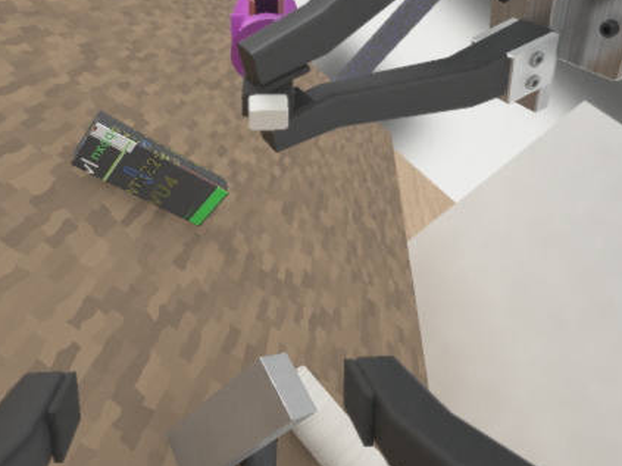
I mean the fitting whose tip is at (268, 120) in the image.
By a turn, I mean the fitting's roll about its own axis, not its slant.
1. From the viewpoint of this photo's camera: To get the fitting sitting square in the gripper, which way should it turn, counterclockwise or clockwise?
Counterclockwise
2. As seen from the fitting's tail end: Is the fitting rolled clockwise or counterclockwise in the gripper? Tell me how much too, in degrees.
Counterclockwise, 13 degrees
